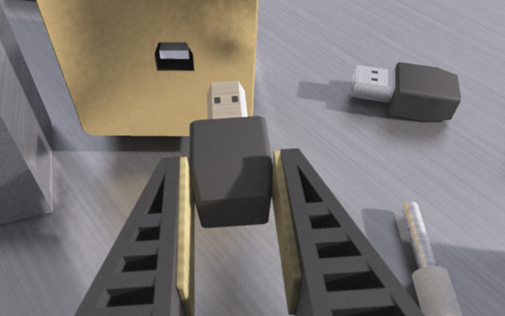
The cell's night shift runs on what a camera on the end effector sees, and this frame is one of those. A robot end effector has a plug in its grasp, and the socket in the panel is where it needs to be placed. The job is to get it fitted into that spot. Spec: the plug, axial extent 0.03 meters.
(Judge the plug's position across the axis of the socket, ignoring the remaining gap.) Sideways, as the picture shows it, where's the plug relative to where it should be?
Too far right
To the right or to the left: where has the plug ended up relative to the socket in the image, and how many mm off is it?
To the right, 12 mm
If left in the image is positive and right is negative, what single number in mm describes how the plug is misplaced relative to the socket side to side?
-12 mm
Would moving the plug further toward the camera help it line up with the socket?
Yes
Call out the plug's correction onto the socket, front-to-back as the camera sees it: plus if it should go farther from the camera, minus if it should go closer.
-2 mm
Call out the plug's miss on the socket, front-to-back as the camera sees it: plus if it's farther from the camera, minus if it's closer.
+2 mm
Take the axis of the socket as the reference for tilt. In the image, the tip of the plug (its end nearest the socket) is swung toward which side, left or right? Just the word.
left
